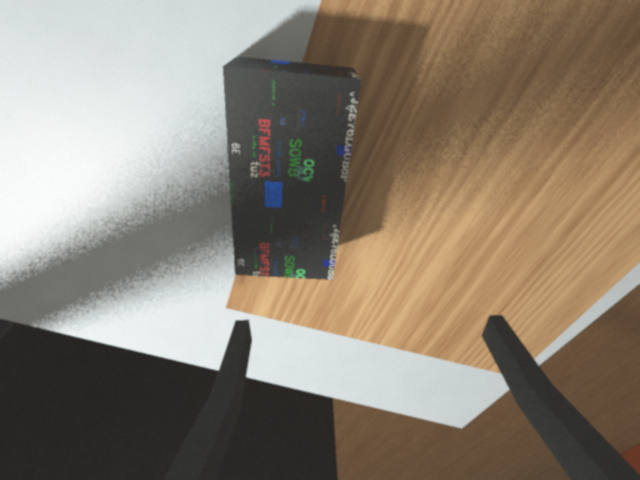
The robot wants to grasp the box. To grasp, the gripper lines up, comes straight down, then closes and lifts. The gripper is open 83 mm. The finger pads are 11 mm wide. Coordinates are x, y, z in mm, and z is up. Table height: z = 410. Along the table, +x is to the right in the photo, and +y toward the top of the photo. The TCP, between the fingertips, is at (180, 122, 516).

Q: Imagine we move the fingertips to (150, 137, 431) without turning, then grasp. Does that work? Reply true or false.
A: true
